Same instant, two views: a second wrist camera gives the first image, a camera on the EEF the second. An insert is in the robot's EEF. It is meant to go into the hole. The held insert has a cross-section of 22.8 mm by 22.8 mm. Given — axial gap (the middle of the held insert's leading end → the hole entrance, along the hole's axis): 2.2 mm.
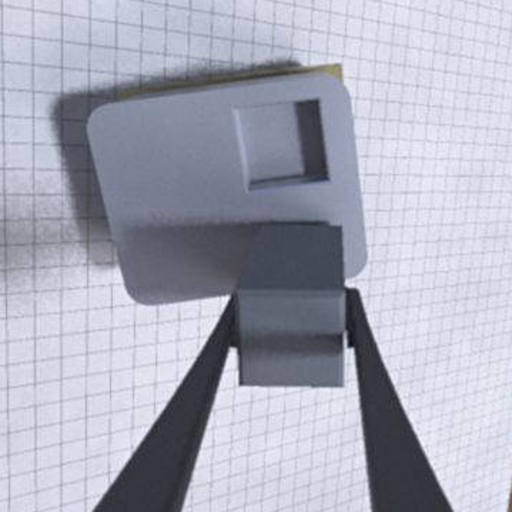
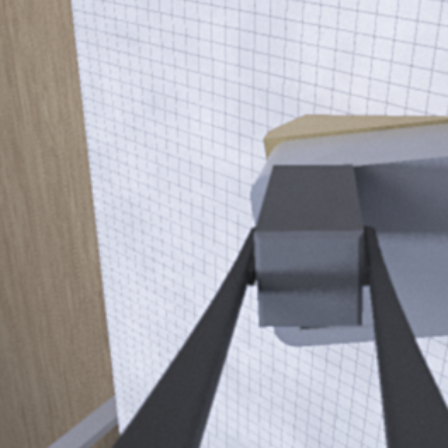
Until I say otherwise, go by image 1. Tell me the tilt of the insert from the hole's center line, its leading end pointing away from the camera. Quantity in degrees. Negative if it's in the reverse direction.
0
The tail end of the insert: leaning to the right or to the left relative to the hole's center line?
Left
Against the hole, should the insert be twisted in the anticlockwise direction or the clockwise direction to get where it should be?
anticlockwise
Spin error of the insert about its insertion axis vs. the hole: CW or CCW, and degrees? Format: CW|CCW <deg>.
CW 7
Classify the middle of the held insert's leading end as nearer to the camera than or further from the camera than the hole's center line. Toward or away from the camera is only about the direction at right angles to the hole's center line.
Further
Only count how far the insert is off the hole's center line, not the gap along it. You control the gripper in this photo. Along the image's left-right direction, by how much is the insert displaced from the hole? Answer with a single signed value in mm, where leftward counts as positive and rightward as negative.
-5.3 mm
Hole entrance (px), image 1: (282, 146)
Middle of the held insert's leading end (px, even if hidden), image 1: (302, 261)
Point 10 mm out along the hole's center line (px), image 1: (282, 152)
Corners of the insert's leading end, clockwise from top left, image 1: (266, 227), (338, 227), (337, 294), (268, 293)
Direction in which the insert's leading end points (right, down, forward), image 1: [0.02, -0.27, 0.96]
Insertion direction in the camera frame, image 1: [-0.05, -0.27, 0.96]
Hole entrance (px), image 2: (331, 296)
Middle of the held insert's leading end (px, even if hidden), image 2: (313, 200)
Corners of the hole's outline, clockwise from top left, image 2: (290, 266), (364, 260), (372, 325), (300, 331)
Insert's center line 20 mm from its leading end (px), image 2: (312, 229)
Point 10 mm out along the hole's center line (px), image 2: (329, 315)
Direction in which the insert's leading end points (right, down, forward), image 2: [-0.02, -0.28, 0.96]
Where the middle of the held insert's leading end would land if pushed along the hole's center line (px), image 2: (314, 197)
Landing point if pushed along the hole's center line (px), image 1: (302, 258)
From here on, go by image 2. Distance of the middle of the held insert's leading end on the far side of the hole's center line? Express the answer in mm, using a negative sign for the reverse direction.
-31.9
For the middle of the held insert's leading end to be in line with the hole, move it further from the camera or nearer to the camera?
Further
